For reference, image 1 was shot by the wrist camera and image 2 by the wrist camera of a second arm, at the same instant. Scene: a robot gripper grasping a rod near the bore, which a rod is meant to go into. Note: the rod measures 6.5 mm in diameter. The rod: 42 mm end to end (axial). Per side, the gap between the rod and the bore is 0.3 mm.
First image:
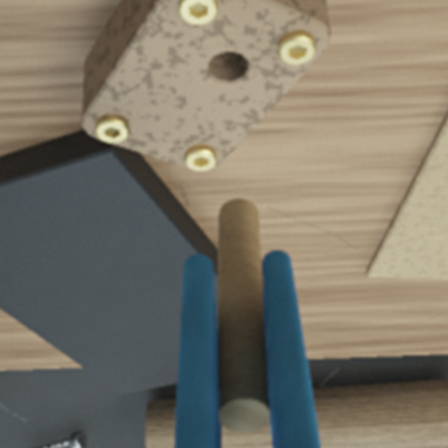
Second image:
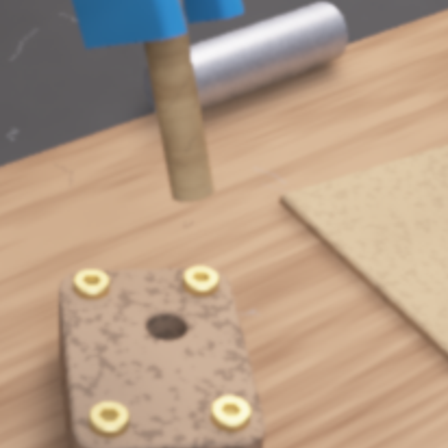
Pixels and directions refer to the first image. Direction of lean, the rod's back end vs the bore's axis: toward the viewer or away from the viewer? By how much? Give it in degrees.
19° toward
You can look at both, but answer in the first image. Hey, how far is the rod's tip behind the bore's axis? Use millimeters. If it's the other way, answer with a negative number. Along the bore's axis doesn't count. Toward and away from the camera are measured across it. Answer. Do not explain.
3
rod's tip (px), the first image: [238, 215]
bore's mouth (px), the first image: [228, 68]
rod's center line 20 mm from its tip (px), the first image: [240, 297]
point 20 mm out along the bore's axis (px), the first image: [233, 160]
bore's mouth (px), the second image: [166, 325]
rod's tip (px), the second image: [193, 194]
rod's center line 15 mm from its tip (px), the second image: [176, 99]
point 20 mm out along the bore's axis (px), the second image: [174, 229]
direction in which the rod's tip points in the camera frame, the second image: [0.15, 0.87, 0.46]
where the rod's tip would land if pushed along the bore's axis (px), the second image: [180, 334]
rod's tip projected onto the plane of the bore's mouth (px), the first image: [231, 81]
